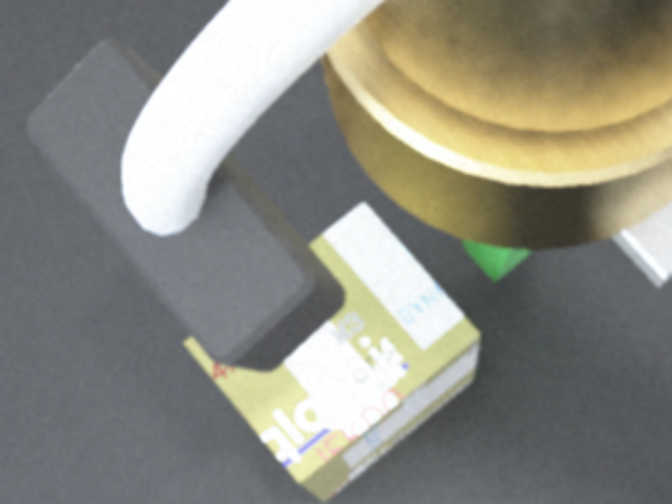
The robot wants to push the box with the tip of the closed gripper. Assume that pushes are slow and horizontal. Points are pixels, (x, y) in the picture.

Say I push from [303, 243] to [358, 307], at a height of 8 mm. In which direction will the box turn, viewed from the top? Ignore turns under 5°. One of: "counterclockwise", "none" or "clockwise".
clockwise
